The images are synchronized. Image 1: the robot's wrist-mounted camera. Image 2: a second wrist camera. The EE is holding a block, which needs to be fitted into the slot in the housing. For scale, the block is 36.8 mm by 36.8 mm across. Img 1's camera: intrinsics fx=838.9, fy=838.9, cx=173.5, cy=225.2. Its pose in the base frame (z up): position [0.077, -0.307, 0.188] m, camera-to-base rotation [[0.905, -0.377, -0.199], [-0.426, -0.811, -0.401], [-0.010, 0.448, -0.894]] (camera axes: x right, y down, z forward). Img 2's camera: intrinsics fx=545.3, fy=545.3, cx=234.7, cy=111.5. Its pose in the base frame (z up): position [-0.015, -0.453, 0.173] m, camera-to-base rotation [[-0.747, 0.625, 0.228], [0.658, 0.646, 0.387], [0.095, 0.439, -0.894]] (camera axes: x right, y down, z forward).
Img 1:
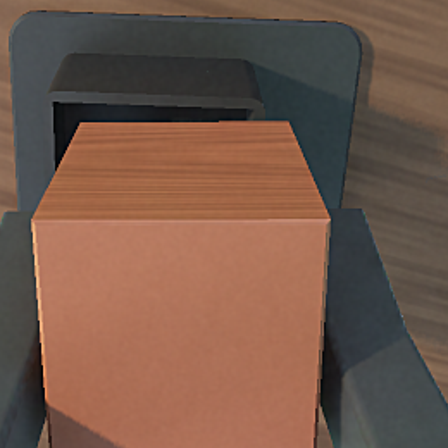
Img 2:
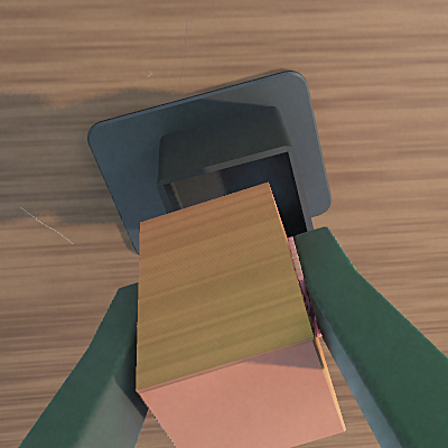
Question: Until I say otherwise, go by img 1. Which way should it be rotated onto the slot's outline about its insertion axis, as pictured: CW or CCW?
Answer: CW
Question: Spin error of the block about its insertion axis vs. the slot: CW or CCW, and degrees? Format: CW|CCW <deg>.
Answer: CCW 2.7
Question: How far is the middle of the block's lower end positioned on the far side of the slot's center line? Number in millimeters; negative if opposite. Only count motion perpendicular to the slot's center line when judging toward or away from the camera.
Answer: -1
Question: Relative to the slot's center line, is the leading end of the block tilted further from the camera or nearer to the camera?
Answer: further
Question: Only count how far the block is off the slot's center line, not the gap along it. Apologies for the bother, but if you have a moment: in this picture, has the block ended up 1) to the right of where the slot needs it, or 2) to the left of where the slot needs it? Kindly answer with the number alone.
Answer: 1
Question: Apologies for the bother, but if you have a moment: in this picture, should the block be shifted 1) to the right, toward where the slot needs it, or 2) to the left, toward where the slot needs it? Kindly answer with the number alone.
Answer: 2
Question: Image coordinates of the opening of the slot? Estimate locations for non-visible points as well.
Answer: [151, 197]
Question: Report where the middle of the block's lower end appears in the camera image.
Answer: [184, 218]
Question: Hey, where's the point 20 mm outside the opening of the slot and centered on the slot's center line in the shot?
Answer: [147, 244]
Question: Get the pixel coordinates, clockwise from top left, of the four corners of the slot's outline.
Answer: [52, 101], [254, 109], [240, 283], [58, 276]
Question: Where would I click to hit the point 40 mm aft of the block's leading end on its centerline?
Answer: [182, 318]
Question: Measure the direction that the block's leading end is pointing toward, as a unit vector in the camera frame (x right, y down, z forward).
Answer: [0.02, -0.36, 0.93]
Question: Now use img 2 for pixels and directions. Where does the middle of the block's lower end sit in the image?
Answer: [223, 246]
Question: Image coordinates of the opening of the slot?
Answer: [241, 218]
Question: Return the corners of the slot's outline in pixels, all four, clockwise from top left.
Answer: [163, 184], [288, 151], [311, 248], [198, 278]
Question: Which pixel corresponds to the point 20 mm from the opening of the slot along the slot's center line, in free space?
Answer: [248, 263]
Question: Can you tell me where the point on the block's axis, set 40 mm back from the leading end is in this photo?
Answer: [243, 372]
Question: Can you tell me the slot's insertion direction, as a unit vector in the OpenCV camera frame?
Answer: [-0.09, -0.44, 0.89]
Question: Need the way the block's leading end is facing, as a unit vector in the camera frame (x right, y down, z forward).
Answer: [-0.13, -0.51, 0.85]
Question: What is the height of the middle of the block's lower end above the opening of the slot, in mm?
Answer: 10 mm
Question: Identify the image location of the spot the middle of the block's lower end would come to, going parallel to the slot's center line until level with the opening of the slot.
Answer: [220, 224]
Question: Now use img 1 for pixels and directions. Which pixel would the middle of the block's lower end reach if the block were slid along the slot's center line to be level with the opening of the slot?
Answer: [184, 195]
